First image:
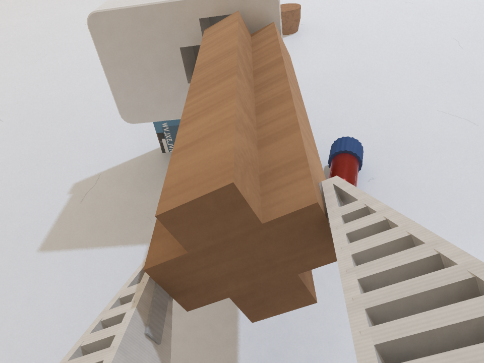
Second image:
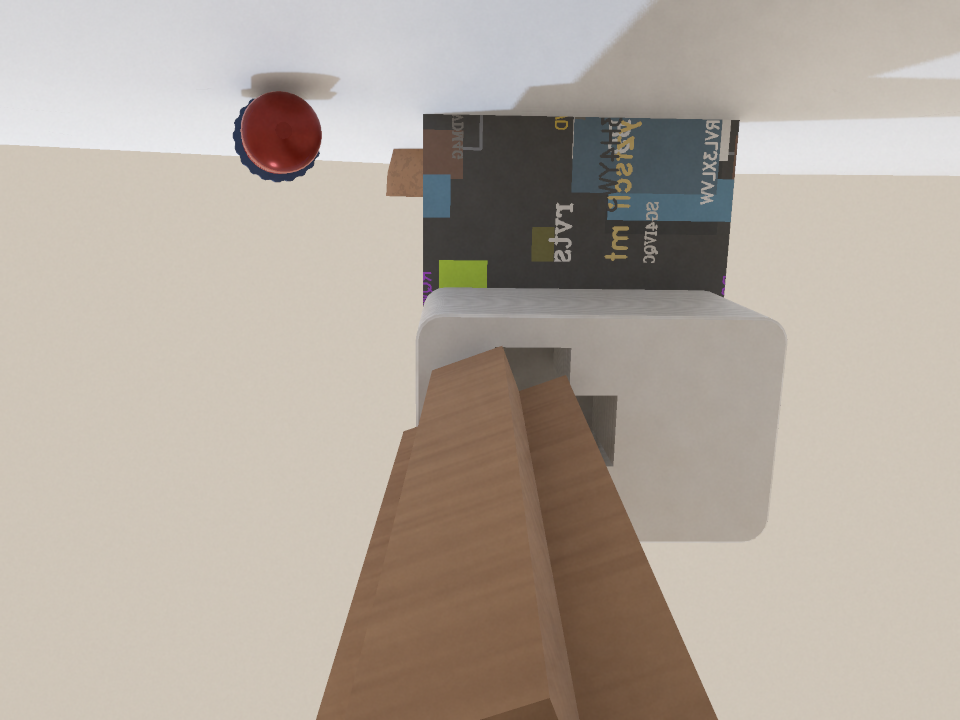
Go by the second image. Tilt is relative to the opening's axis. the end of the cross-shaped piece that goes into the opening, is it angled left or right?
right
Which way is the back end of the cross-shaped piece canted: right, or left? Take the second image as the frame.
It's canted left.
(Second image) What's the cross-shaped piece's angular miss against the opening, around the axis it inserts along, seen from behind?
21 degrees counterclockwise
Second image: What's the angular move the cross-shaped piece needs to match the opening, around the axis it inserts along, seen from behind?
21 degrees clockwise
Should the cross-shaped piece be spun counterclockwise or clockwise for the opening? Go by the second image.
Clockwise
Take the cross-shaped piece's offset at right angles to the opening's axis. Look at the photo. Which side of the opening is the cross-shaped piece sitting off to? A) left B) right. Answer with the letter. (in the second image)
A
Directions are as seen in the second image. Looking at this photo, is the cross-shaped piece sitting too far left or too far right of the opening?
It's sitting too far left.
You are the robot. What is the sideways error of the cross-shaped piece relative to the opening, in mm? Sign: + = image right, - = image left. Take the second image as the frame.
-7.8 mm
